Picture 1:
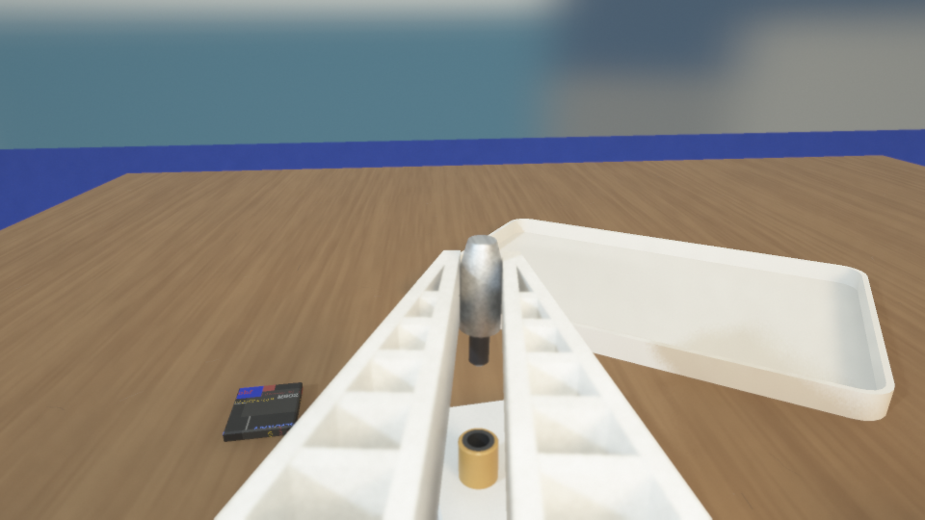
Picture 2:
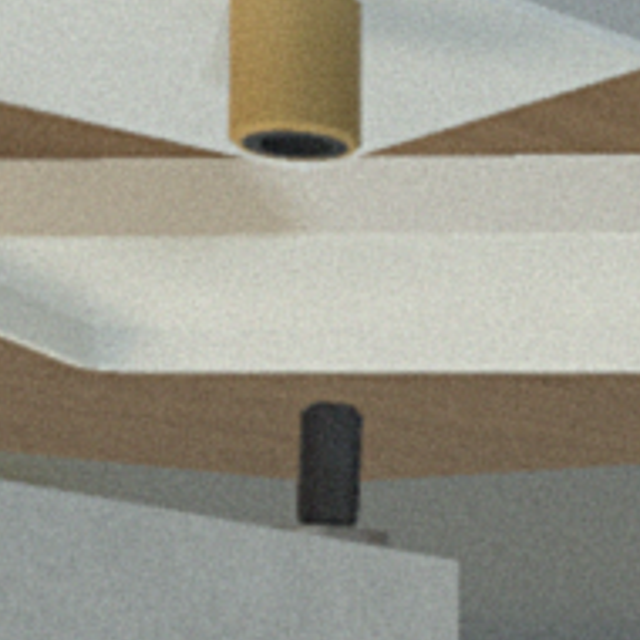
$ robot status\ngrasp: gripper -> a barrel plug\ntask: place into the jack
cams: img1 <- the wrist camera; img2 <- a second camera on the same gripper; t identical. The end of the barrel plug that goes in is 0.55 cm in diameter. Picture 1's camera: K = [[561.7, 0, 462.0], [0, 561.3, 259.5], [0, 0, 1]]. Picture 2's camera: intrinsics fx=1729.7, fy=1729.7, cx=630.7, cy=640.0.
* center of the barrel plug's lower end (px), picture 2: (332, 404)
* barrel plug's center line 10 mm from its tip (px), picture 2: (327, 518)
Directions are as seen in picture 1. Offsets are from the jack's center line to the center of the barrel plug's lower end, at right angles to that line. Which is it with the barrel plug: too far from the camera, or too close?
Too far from the camera, 5.1 mm.
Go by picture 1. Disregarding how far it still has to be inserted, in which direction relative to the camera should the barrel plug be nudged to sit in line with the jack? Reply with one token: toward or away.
toward
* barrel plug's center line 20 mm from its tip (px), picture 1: (480, 295)
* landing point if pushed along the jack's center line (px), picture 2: (333, 159)
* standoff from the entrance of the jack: 21.5 mm
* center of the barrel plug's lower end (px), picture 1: (478, 362)
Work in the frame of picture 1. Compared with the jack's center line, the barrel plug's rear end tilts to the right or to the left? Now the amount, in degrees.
right, 2°
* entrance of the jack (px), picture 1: (478, 440)
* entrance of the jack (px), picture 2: (295, 145)
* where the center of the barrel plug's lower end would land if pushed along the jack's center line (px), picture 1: (478, 428)
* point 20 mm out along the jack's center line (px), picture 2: (294, 380)
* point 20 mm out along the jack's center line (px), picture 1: (478, 377)
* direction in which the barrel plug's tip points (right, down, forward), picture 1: [-0.01, 0.92, 0.39]
